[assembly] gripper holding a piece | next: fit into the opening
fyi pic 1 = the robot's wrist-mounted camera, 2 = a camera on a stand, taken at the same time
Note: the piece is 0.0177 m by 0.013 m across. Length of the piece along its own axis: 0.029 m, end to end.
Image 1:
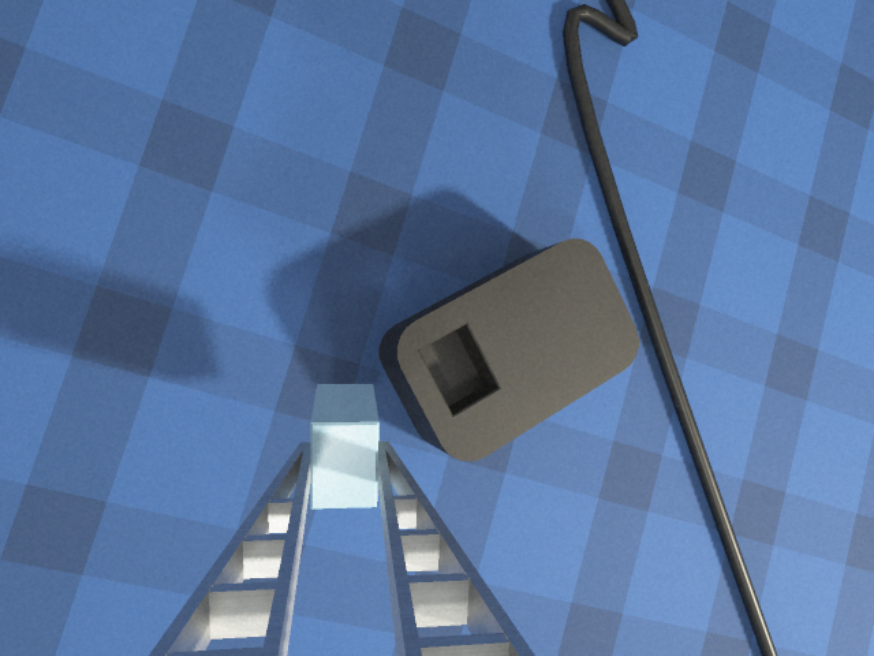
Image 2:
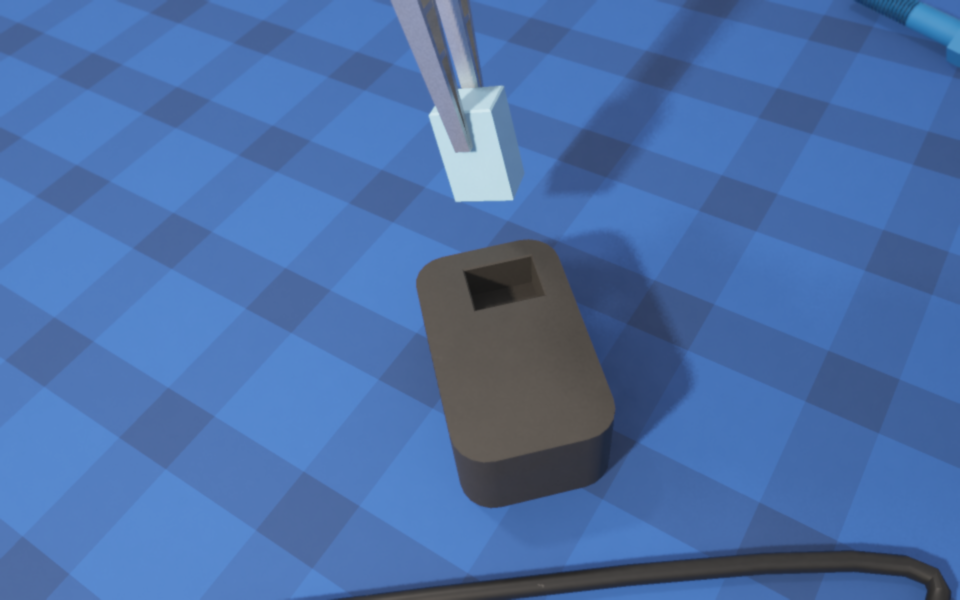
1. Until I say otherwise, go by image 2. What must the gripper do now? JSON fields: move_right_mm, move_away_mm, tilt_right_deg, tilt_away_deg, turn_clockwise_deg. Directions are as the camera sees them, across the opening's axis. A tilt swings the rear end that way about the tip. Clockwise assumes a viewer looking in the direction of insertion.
{"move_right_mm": 1.6, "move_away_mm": -32.4, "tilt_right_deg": 9, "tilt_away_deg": -11, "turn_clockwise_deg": -28}
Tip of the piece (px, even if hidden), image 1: [345, 419]
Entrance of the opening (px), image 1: [460, 369]
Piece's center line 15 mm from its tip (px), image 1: [344, 441]
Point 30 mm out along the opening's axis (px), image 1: [503, 373]
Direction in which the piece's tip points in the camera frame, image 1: [-0.14, -0.19, 0.97]
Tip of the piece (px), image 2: [490, 188]
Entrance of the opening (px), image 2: [503, 281]
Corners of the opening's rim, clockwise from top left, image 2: [464, 269], [531, 255], [545, 294], [475, 309]
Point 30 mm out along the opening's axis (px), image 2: [497, 203]
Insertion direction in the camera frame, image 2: [0.08, 0.61, 0.79]
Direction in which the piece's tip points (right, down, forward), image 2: [0.24, 0.72, 0.65]
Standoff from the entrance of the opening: 0.0039 m
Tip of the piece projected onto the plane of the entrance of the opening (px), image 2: [491, 198]
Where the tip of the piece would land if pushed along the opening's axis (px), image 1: [343, 417]
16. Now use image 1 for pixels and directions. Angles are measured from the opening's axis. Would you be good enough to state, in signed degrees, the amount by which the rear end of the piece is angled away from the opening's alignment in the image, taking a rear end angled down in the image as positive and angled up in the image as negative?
+11.8°
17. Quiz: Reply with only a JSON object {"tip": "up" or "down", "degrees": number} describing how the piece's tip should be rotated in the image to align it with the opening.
{"tip": "down", "degrees": 11.8}
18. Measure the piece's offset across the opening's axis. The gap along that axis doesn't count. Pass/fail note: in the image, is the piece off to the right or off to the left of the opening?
Off to the left
